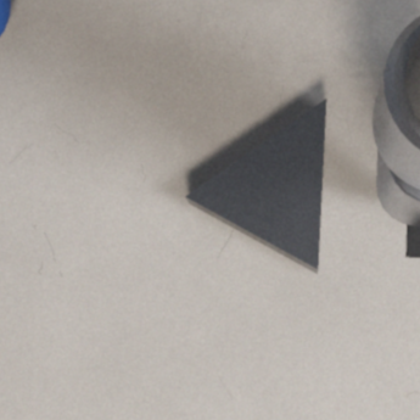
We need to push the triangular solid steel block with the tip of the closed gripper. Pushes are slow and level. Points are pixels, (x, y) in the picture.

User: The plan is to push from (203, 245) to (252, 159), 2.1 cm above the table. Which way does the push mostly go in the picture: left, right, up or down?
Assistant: up

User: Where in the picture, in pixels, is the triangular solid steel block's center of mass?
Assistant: (277, 191)

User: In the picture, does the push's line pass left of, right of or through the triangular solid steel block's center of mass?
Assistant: Left of it

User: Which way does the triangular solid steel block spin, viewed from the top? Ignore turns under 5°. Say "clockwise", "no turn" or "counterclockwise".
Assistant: clockwise
